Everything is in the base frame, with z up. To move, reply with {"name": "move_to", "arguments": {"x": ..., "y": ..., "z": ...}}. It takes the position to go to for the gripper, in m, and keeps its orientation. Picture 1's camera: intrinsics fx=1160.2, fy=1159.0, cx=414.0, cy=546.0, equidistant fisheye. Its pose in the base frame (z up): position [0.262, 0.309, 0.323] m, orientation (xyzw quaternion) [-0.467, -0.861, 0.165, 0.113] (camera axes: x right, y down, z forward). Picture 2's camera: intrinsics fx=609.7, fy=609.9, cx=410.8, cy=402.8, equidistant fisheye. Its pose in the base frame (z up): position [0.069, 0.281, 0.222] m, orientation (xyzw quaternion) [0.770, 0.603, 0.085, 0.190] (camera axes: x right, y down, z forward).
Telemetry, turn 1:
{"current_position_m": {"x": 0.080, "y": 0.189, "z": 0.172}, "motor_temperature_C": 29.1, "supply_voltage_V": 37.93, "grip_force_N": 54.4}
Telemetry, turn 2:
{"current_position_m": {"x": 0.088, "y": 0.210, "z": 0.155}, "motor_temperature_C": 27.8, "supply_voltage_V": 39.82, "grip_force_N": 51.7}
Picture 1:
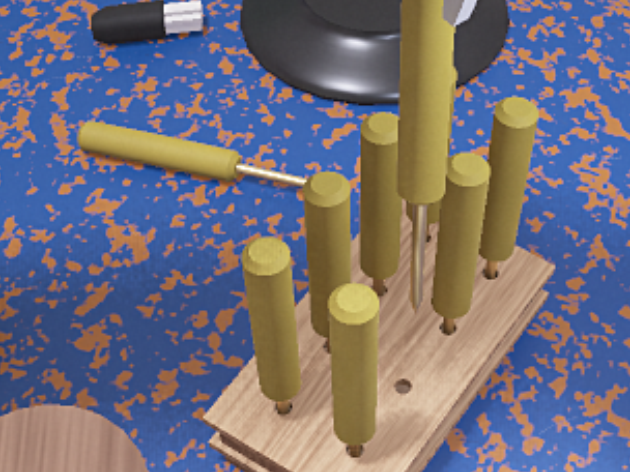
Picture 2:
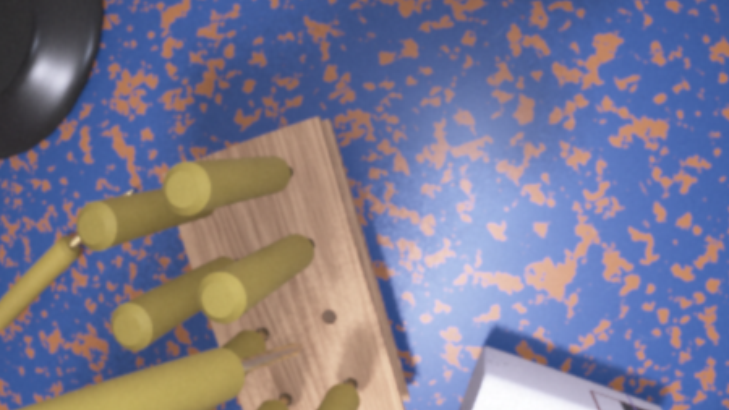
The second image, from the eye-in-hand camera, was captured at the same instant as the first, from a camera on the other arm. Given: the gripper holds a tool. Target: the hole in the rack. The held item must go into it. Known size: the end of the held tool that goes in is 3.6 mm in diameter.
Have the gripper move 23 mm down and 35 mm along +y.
{"name": "move_to", "arguments": {"x": 0.088, "y": 0.245, "z": 0.132}}
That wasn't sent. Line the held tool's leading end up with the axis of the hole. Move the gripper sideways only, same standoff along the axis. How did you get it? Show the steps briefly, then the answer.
Now at {"x": 0.088, "y": 0.210, "z": 0.155}
Move by {"x": 0.002, "y": -0.002, "z": 0.000}
x: 0.088 + 0.002 = 0.090
y: 0.210 - 0.002 = 0.208
z: 0.155 + 0.000 = 0.155
=> {"name": "move_to", "arguments": {"x": 0.090, "y": 0.208, "z": 0.155}}
